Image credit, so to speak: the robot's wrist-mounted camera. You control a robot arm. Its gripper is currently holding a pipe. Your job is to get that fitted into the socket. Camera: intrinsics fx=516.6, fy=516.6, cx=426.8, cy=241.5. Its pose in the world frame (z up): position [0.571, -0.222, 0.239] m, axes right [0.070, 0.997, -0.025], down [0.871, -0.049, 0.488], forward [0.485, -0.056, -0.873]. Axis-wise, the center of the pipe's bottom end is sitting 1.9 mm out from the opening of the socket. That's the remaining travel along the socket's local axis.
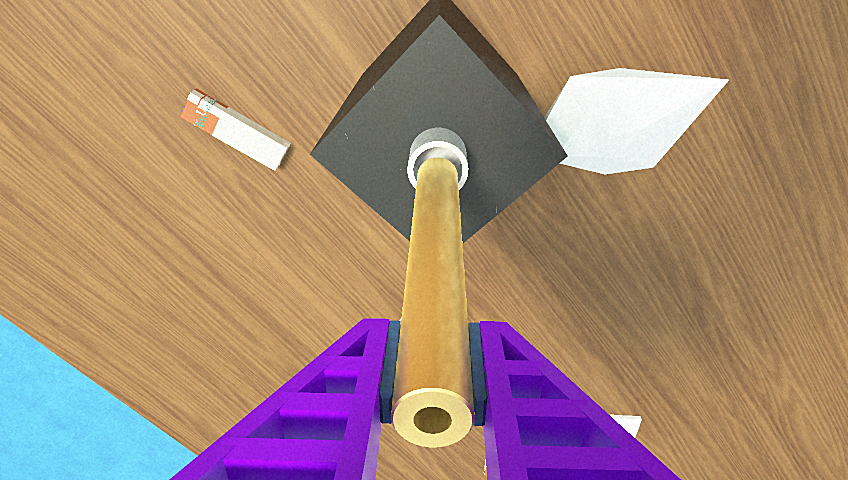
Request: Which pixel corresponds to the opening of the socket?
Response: x=437, y=170
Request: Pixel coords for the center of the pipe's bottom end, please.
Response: x=437, y=176
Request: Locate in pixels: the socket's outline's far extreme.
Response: x=437, y=193
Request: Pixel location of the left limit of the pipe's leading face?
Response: x=417, y=176
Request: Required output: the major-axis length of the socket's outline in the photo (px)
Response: 49
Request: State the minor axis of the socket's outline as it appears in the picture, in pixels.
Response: 46
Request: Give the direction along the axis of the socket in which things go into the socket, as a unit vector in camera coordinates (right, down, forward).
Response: [0.02, -0.49, 0.87]
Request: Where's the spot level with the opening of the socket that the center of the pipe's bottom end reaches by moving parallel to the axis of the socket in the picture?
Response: x=437, y=173
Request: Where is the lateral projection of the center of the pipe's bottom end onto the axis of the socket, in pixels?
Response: x=437, y=173
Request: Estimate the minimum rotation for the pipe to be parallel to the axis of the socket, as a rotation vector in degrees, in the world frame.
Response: [0, 0, 0]
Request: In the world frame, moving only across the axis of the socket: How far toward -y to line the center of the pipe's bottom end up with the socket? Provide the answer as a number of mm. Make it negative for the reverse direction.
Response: -0.1
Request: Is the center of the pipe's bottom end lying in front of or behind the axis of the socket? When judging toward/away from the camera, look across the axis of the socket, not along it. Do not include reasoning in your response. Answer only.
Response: Behind
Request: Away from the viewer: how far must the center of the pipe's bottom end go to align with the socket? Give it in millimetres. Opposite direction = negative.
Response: -1.0
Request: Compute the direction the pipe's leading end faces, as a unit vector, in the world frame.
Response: [0.00, 0.00, -1.00]
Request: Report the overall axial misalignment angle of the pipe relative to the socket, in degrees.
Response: 0
